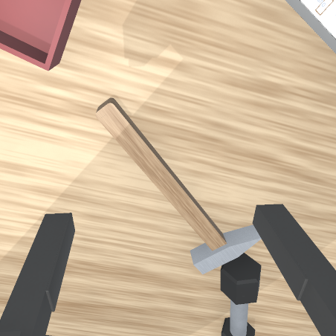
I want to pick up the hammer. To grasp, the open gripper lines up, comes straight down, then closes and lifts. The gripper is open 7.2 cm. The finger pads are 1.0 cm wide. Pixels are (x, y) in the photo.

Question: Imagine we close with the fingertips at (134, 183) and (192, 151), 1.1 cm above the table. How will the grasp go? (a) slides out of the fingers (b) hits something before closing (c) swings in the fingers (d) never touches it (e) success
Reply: c
